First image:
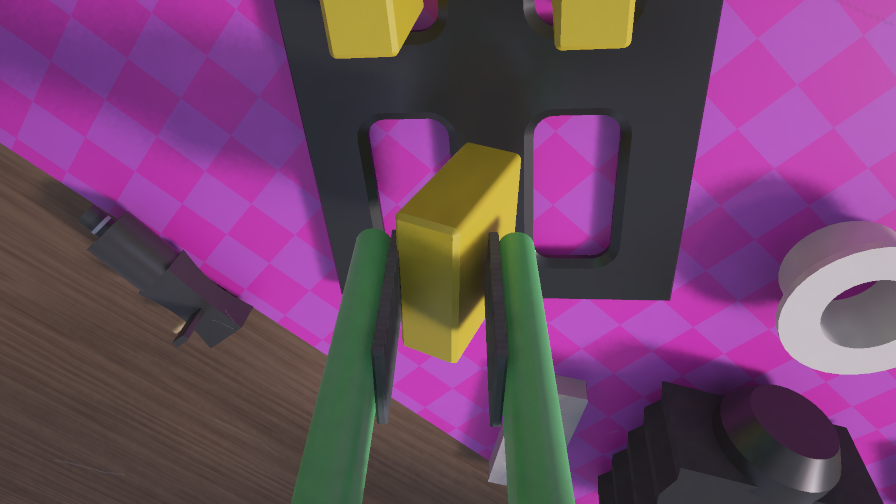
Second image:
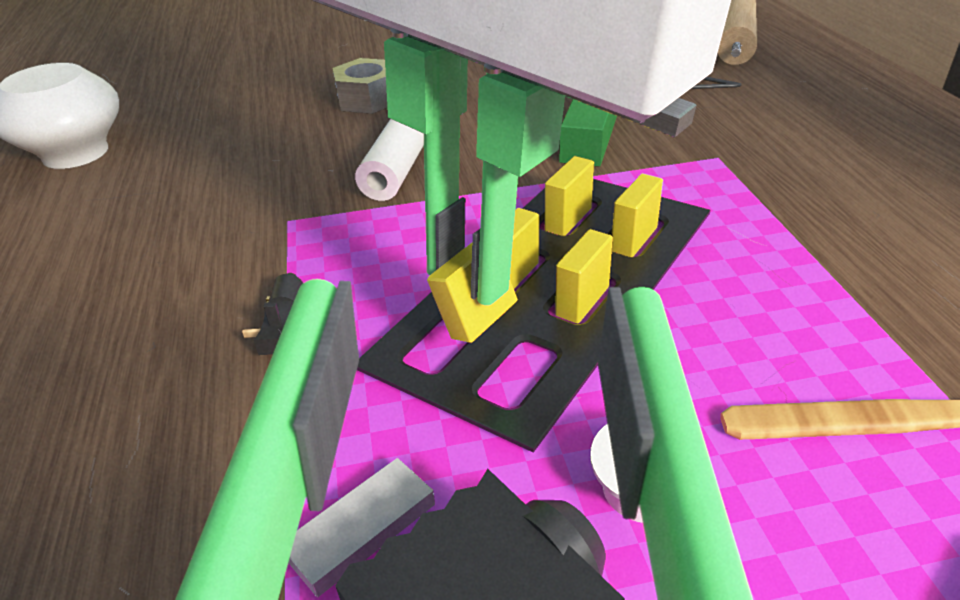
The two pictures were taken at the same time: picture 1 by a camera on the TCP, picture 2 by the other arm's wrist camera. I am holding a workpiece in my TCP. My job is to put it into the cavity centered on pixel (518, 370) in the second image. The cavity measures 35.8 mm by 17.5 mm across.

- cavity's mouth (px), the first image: [574, 195]
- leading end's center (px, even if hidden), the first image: [490, 213]
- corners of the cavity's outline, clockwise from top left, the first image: [533, 119], [623, 117], [609, 262], [532, 261]
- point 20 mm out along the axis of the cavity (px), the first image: [579, 249]
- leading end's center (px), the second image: [485, 320]
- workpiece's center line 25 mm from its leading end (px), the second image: [463, 263]
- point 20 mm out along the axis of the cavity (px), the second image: [517, 330]
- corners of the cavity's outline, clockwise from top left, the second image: [522, 335], [561, 350], [513, 409], [472, 391]
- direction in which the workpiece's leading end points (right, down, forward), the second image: [0.32, 0.83, 0.45]
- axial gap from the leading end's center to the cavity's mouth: 14.2 mm
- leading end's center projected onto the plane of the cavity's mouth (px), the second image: [486, 347]
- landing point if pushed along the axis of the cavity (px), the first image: [494, 177]
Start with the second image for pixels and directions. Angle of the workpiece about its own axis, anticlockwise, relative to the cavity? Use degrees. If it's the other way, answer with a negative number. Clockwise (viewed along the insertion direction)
-5
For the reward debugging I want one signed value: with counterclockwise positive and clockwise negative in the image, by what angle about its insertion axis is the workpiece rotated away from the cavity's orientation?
-5°
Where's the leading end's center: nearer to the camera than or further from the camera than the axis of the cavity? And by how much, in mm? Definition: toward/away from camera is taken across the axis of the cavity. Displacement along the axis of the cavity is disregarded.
further, 13.2 mm
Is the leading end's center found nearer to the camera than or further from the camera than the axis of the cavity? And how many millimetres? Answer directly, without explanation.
further, 13.2 mm
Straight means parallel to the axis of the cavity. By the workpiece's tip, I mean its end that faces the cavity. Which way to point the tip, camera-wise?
Away from the camera.
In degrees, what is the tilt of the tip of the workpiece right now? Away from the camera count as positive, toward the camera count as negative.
-11°
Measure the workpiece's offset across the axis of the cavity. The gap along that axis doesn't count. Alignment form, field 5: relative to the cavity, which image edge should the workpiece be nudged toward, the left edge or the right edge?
Right edge
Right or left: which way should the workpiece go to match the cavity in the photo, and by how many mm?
Right, 11.7 mm
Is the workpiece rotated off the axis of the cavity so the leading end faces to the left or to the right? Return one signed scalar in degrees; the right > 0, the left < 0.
16
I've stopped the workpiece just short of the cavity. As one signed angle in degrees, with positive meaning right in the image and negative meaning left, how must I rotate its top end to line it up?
16°
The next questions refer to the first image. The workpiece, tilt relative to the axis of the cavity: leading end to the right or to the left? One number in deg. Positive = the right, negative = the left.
19
